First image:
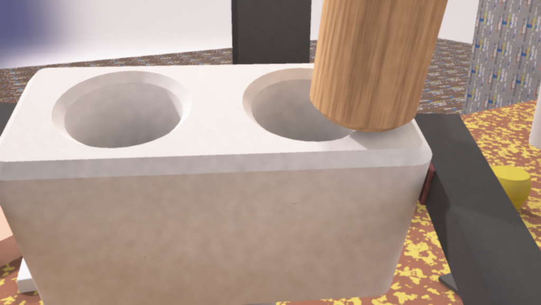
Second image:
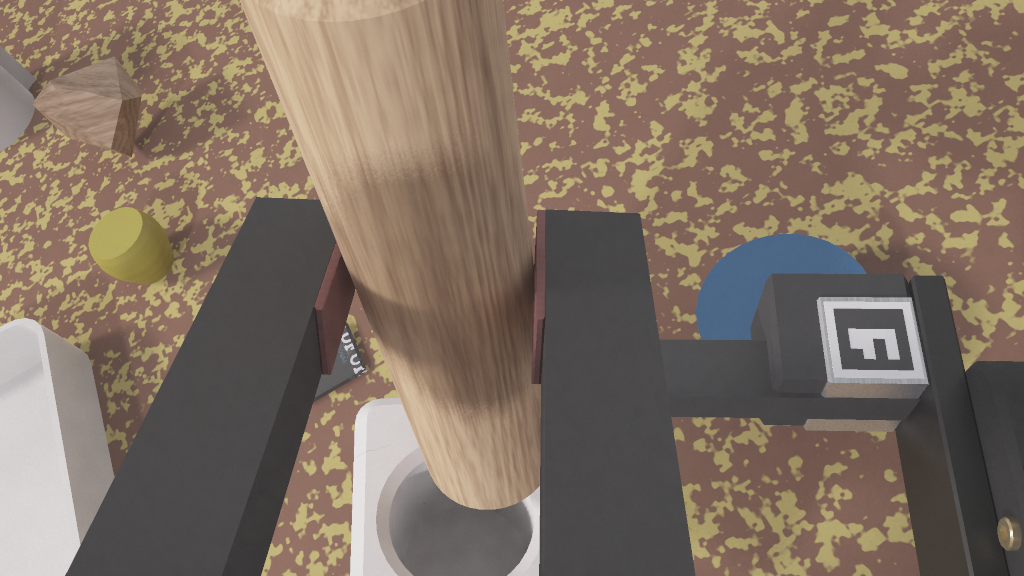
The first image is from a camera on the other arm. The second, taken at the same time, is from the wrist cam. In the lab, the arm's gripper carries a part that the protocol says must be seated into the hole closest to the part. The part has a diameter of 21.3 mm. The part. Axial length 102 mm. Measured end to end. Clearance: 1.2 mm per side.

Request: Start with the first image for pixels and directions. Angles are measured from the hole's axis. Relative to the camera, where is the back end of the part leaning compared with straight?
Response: Away from the camera
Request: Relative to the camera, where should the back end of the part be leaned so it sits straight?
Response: Toward the camera
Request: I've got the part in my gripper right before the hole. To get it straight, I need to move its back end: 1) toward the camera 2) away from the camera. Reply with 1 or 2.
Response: 1
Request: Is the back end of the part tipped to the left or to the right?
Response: right
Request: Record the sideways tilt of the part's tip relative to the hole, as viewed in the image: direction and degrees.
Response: Left, 2°
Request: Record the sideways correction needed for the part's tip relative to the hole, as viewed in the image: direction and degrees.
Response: Right, 2°
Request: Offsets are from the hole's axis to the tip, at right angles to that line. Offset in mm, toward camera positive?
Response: 2.4 mm
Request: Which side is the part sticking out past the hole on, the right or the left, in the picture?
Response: right
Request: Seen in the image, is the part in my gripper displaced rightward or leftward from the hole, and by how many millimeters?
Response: Rightward, 11.0 mm
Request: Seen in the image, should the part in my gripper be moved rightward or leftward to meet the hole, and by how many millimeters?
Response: Leftward, 11.0 mm
